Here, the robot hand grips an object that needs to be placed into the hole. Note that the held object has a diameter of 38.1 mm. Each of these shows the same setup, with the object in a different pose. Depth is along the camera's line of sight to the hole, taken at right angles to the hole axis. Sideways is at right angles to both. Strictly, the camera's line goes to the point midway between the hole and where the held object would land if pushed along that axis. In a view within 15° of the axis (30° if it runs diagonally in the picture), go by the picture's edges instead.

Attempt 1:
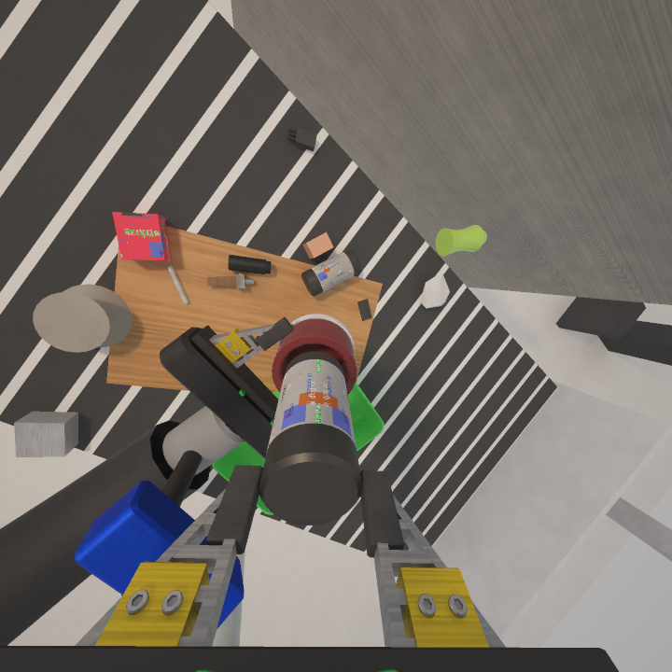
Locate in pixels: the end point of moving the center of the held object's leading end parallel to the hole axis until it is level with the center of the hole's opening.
(315, 368)

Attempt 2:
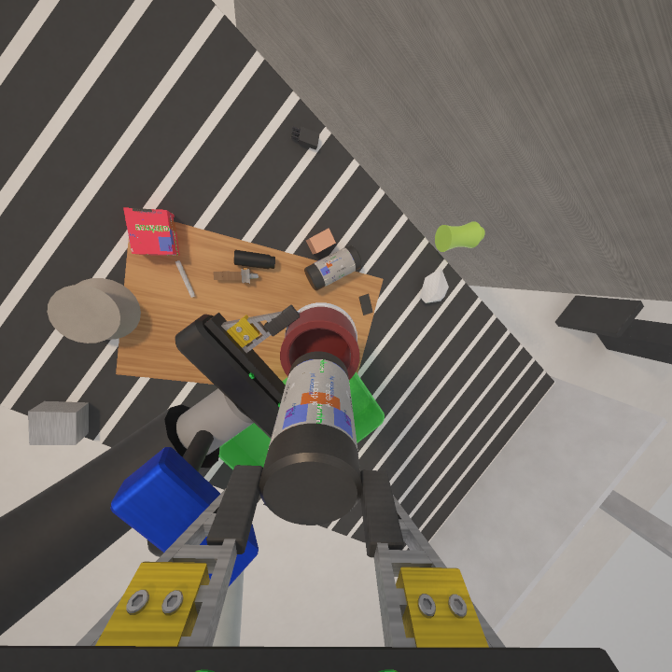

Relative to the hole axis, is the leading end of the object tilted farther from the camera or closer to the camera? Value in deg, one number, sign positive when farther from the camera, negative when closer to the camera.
0

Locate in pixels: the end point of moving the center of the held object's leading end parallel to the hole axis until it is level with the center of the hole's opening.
(320, 358)

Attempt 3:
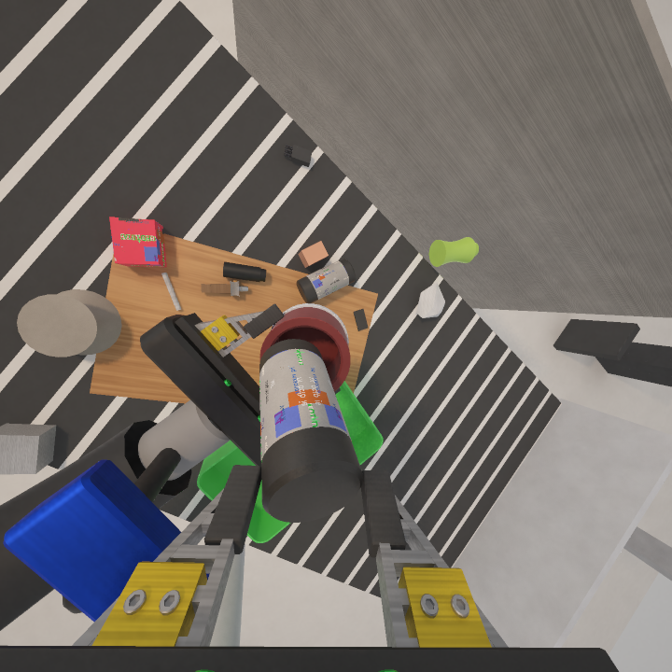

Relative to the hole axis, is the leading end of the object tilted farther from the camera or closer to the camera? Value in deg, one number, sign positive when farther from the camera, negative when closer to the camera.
-11

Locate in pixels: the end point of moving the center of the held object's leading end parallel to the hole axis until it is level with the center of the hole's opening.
(292, 358)

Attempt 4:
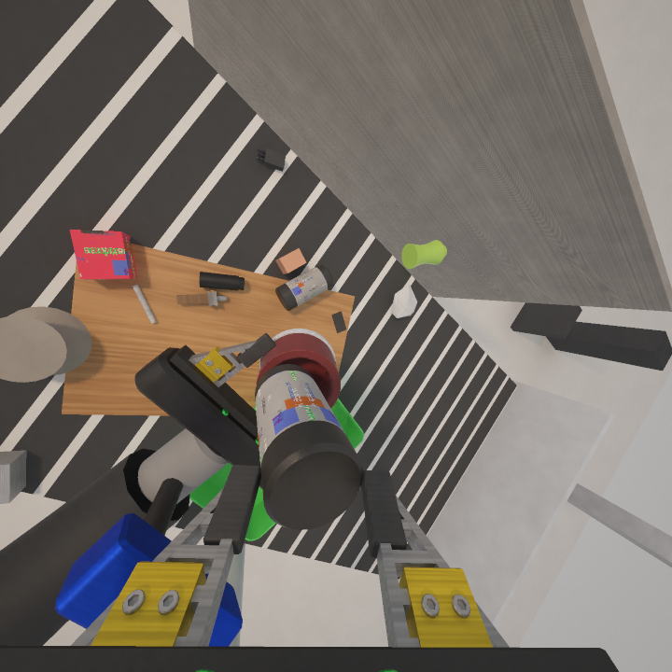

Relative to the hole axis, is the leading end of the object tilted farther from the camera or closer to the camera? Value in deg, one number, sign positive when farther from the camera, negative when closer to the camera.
5

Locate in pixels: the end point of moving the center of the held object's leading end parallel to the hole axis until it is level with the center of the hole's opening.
(286, 381)

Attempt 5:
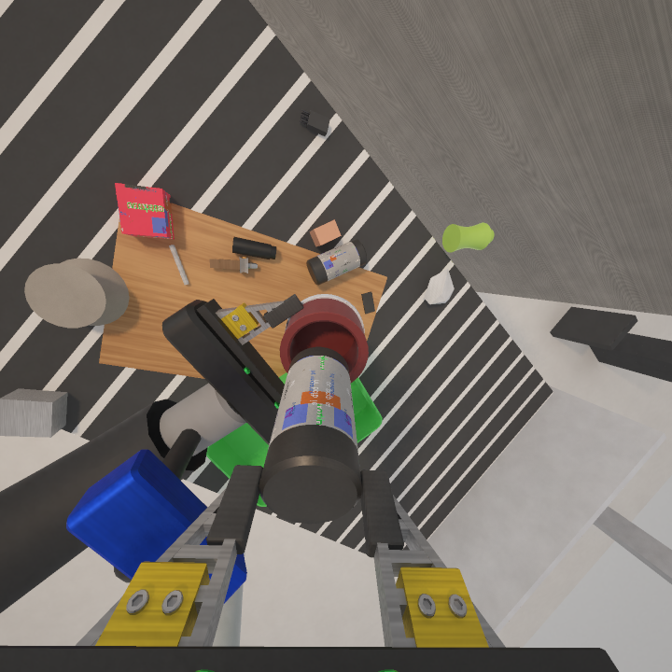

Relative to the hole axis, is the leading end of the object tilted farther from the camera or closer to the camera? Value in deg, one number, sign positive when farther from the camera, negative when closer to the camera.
-3

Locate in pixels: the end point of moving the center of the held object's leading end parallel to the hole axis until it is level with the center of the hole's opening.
(319, 364)

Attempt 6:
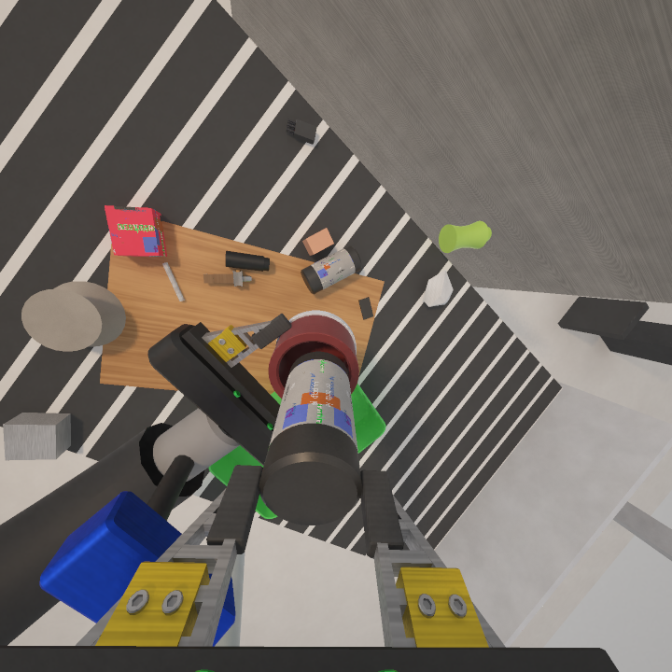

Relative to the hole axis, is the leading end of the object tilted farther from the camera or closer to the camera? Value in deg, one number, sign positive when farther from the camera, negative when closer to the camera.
0

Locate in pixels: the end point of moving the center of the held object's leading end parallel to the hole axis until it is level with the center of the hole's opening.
(319, 376)

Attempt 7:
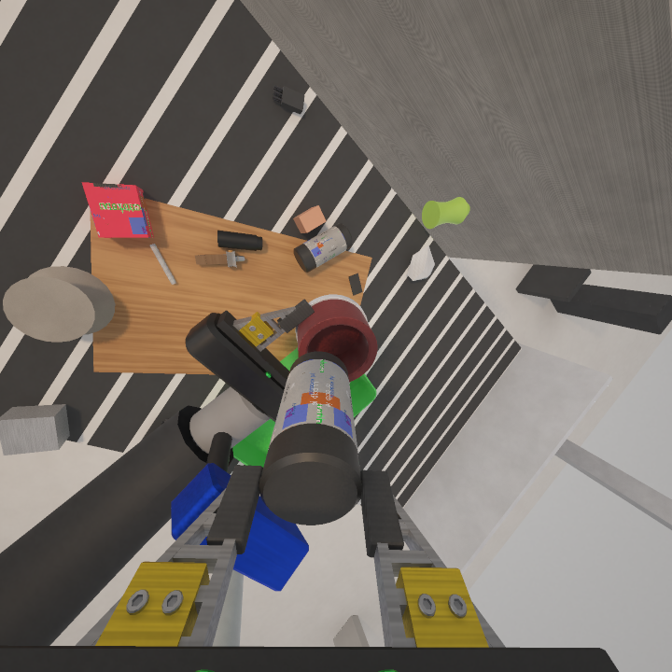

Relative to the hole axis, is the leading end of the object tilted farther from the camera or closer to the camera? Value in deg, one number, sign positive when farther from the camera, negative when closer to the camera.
7

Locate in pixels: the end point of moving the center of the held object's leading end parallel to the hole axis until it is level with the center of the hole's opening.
(316, 356)

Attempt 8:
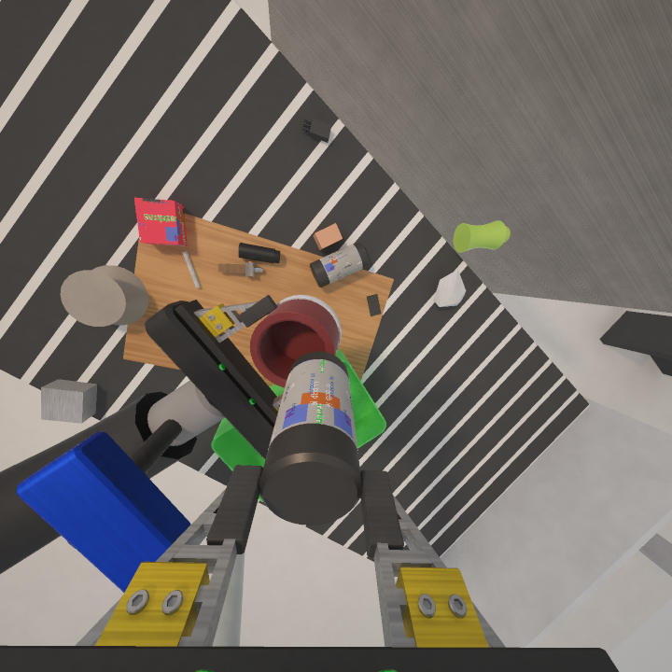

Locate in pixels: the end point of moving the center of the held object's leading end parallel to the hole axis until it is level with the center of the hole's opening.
(321, 367)
